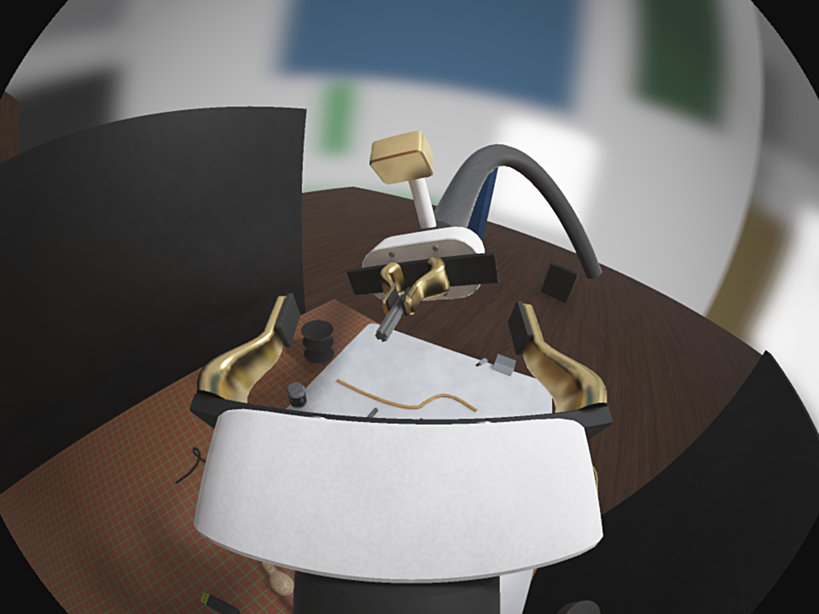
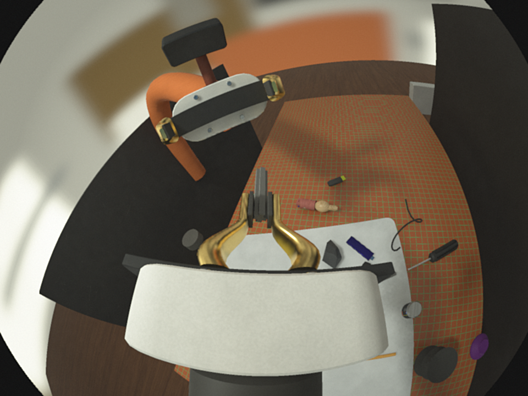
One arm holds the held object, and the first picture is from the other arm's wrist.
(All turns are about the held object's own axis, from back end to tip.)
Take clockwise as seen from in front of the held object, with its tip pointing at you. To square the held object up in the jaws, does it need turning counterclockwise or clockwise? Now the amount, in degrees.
14 degrees clockwise
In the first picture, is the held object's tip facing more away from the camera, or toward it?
Toward
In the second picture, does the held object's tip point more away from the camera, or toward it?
Away
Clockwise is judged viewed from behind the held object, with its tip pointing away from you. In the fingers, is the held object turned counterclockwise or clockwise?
Clockwise
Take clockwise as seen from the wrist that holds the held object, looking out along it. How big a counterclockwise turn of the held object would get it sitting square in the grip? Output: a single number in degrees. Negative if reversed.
14
